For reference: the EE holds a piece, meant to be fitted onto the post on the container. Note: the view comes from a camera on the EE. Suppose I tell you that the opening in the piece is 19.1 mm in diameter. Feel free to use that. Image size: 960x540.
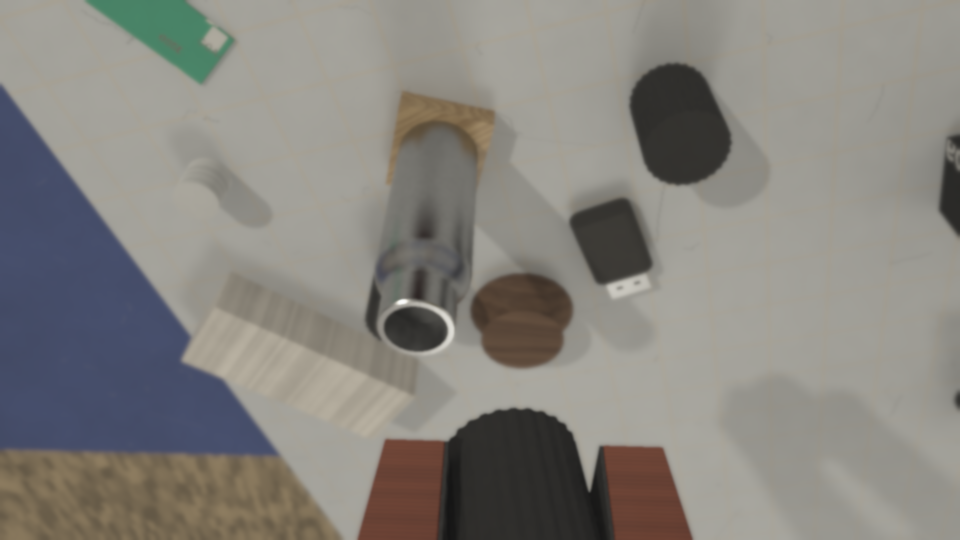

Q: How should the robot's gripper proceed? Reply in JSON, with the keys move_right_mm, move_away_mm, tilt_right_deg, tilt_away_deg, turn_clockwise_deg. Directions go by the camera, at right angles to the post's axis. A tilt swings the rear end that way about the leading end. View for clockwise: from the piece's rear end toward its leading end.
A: {"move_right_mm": -19.7, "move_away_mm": 11.2, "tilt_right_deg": -6, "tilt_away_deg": 8, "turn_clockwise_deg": 0}
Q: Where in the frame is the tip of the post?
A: (416, 329)
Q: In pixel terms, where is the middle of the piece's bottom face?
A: (510, 456)
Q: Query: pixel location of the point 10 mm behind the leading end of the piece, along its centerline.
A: (517, 504)
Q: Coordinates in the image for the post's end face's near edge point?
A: (416, 300)
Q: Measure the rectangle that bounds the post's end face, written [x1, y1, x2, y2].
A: [376, 300, 455, 356]
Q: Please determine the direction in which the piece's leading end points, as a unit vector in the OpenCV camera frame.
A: [-0.09, -0.55, 0.83]
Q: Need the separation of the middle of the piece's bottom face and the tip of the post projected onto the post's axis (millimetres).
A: 40
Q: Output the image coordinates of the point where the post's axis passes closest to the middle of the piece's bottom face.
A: (395, 486)
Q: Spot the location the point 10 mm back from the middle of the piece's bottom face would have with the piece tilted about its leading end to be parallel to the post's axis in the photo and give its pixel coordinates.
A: (510, 509)
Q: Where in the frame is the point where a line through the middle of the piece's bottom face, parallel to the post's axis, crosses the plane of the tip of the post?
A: (508, 298)
